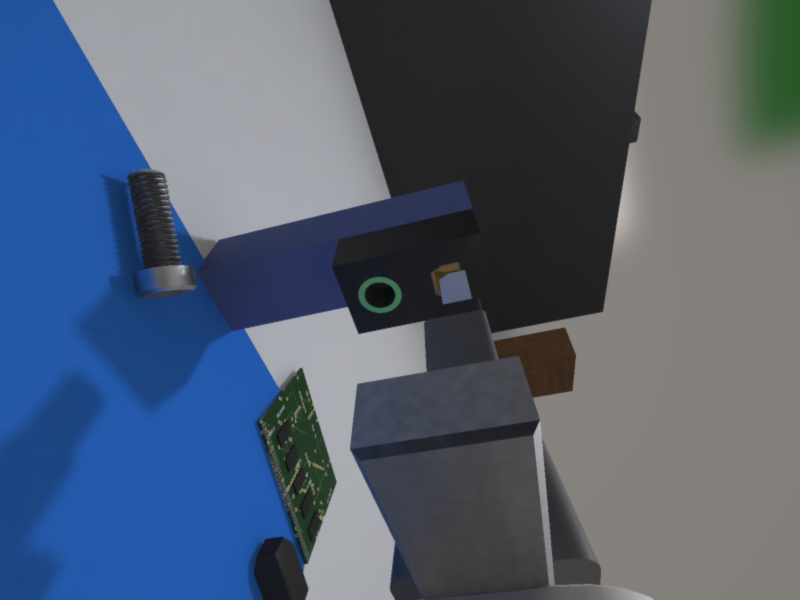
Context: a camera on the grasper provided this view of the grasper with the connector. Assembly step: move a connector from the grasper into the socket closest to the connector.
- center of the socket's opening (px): (447, 281)
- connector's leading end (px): (454, 286)
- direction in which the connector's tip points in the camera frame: [-0.02, -0.61, 0.80]
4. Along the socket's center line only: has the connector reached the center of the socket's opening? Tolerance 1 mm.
no
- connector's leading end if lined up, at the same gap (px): (450, 300)
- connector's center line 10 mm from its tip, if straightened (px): (457, 304)
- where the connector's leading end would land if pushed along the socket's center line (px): (450, 268)
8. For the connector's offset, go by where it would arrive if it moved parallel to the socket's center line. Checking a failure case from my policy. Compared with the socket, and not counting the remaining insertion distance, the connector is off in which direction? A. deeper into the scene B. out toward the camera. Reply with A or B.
B
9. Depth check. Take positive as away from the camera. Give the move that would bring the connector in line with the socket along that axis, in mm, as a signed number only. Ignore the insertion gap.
+5.1
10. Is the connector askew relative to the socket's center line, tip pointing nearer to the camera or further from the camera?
nearer
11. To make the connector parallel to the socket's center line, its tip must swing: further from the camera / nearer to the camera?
further
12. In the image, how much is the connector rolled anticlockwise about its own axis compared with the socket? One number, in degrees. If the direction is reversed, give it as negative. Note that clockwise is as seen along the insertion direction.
-0.7
